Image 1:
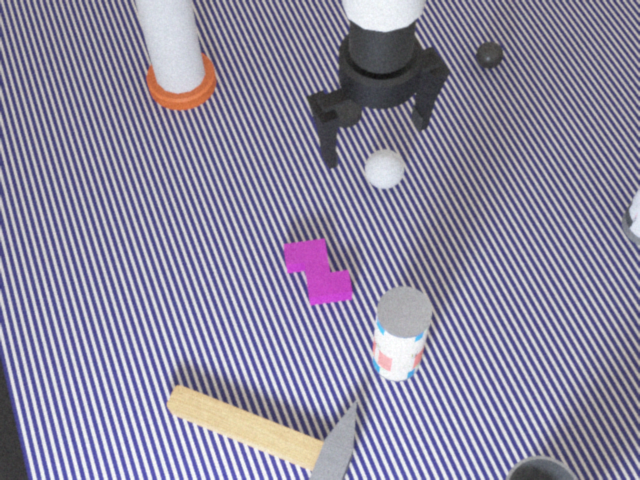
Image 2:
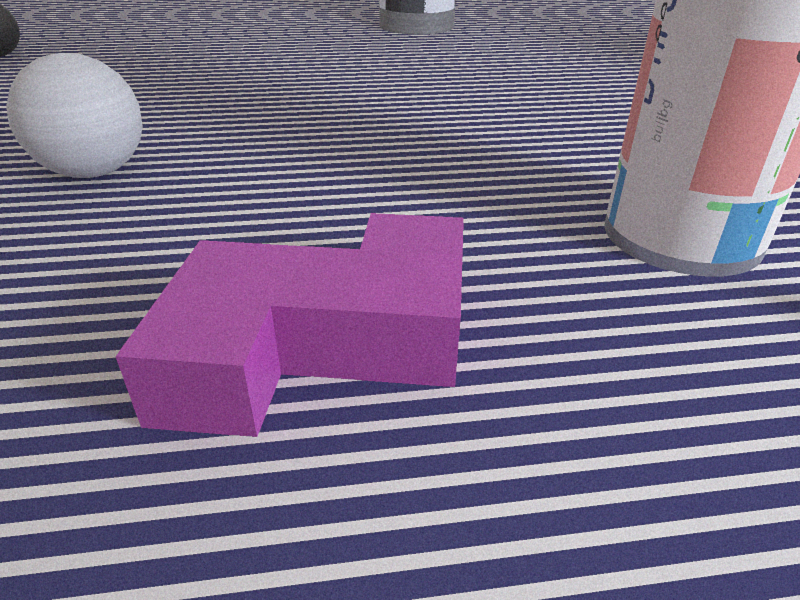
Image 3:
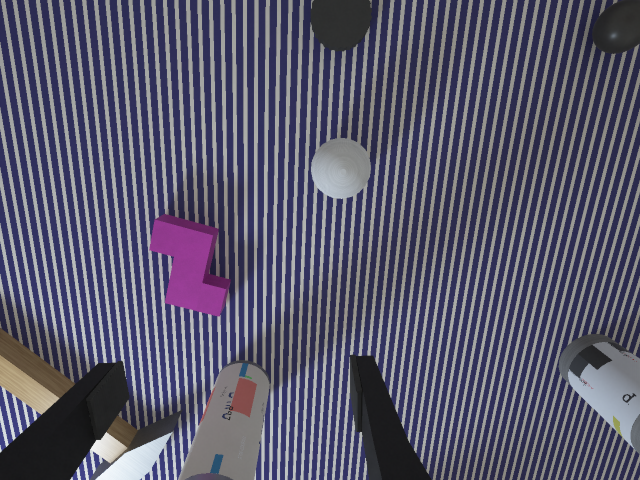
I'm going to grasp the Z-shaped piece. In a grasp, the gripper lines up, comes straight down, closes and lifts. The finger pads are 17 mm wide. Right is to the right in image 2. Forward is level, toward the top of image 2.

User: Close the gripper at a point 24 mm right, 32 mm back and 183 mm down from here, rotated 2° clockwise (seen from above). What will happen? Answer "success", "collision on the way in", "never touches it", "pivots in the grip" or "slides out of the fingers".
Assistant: collision on the way in
